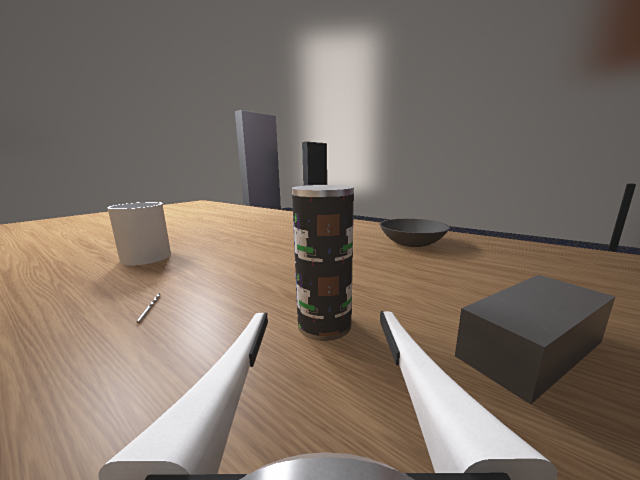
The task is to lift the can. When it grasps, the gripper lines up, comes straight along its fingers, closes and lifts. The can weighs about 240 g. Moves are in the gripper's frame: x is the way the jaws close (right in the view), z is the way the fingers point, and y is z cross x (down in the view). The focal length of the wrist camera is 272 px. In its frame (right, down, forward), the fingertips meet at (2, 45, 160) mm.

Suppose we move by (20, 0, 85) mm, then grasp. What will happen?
A finger hits the can on the way in.
